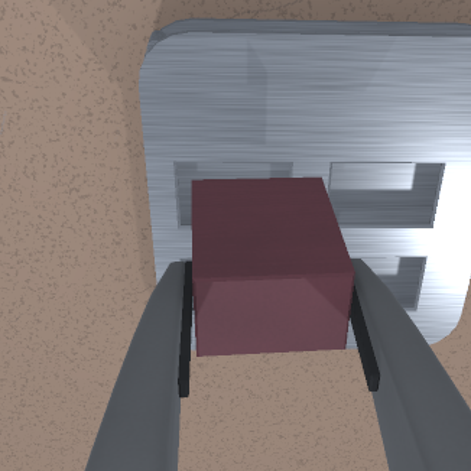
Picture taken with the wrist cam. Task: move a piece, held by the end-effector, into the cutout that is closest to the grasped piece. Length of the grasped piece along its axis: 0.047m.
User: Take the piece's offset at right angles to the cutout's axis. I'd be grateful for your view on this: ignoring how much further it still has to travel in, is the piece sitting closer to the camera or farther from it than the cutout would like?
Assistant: closer

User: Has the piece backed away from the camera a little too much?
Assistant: No

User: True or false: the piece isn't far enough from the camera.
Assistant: True

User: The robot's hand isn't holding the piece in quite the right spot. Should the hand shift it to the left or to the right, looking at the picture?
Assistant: It should shift it to the left.

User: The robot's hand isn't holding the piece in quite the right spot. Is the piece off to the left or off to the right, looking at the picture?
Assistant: It's off to the right.

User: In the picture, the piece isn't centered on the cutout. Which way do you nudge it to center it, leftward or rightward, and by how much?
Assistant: Leftward, 6.6 mm

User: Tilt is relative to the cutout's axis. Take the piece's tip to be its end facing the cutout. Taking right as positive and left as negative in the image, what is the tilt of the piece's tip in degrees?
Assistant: -2.8°
